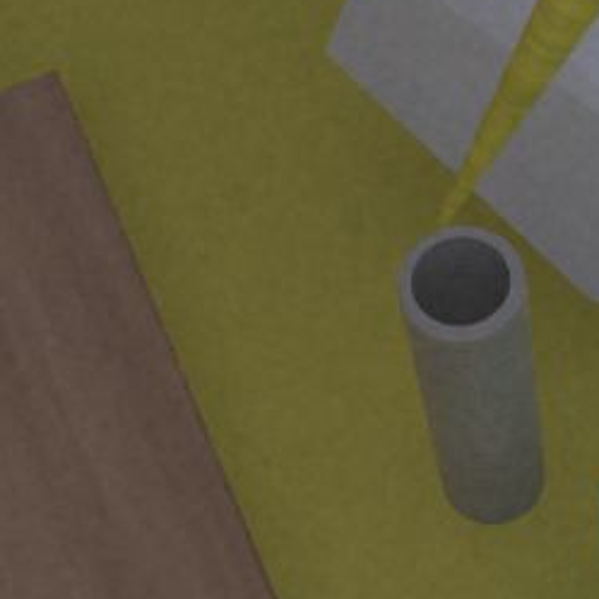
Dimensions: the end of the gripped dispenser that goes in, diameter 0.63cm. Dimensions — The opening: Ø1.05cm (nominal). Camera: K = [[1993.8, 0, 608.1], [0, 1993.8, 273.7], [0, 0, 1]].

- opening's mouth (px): (460, 281)
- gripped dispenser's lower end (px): (443, 218)
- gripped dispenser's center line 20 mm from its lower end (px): (501, 120)
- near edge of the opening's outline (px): (468, 325)
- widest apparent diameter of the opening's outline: 100 px
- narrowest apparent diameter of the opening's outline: 88 px
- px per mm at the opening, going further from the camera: 8.4
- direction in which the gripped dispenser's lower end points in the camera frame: [-0.32, 0.41, 0.86]
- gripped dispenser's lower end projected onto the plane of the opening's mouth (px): (459, 310)

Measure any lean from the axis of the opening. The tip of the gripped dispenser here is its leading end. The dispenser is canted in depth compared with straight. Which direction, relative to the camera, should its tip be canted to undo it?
Toward the camera

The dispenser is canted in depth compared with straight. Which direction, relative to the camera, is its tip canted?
Away from the camera

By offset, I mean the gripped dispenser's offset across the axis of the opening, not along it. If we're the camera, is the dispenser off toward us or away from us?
toward us

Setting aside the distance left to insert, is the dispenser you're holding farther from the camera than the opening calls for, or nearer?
Nearer

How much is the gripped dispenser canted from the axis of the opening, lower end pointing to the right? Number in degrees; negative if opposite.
-19

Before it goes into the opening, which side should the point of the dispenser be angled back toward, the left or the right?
It should be angled back toward the right.
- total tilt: 19°
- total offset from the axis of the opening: 3 mm
